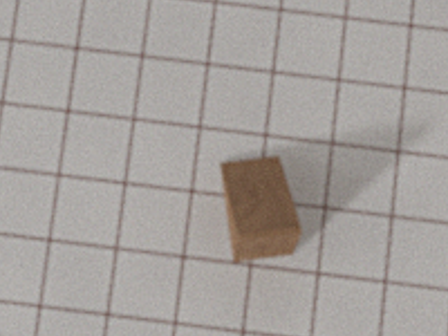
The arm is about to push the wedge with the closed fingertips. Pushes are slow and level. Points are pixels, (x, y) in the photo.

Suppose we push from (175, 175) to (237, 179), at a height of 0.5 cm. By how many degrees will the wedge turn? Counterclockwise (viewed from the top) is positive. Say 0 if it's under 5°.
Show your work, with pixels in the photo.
In the photo, it goes mostly right.
The center of mass is at (260, 215). Projected to the push's height, it's at (258, 220).
The push's line passes above the center of mass.
Pushing right, above the center of mass, turns it clockwise.
Answer: -35
